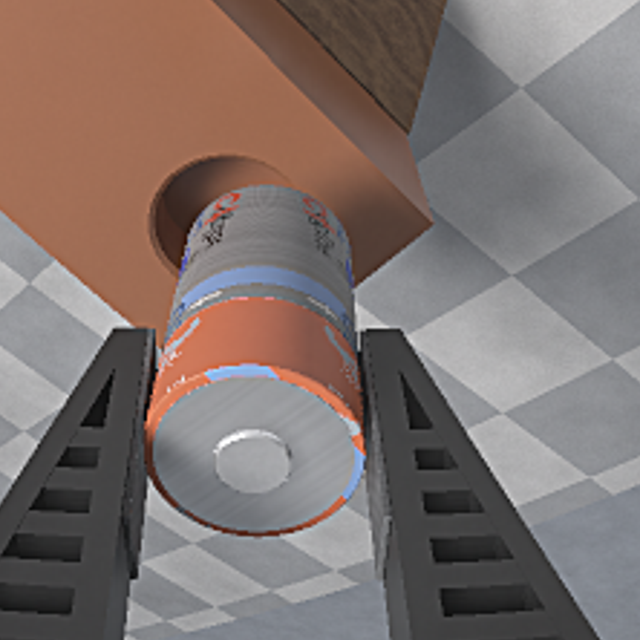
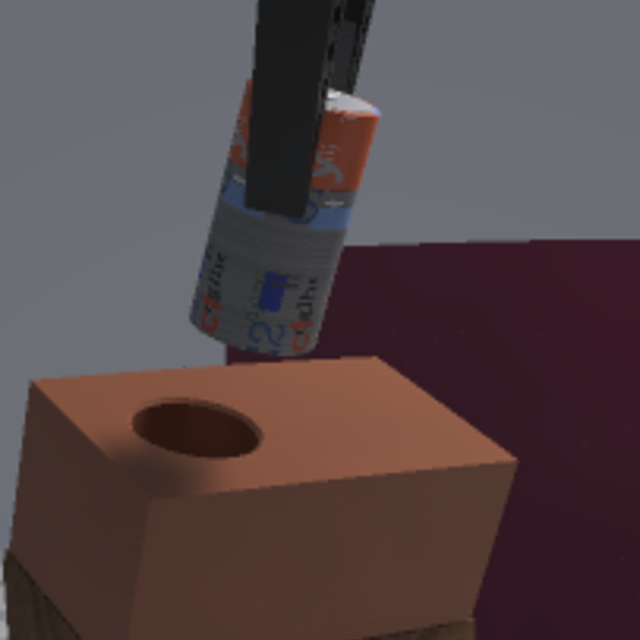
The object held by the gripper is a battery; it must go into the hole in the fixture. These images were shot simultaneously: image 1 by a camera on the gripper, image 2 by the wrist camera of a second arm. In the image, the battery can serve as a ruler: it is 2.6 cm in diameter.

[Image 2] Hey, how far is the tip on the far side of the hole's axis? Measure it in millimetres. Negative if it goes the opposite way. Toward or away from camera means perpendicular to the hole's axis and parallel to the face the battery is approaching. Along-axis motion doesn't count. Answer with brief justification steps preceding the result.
Image 2: tip at [252, 331], hole at [195, 426]
Image 1: tip at [268, 259], hole at [228, 227]
Let g be the gap along the axis, d the offset away from image 2's camera, and s the offset to the right in image 2
s ≈ 7.6 mm
In image 2 it looks 21.0 mm out along the axis: 0.91 g + 0.41 d - 0.01 s = 21.0
In image 1 it looks 6.5 mm across the axis (right is positive): -0.98 d - 0.22 s = 6.5
Solving: g = 26.9 mm, d = -8.3 mm
So: -8.3
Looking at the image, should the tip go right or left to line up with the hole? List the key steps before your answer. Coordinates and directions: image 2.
Tip at [252, 331], hole at [195, 426]
Gap along the axis ≈ 26.8 mm
Pushed straight in, it lands at [228, 449]
Its miss has a component of 36.1 px right
Scale that way ≈ 4.74 px/mm
Offset = 36.1 / 4.74 = 7.6 mm
So: left
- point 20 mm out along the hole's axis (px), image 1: [225, 284]
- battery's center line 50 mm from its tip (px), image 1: [253, 458]
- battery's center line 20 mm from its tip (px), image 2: [275, 238]
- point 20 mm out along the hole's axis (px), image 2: [212, 340]
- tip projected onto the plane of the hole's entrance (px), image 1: [267, 184]
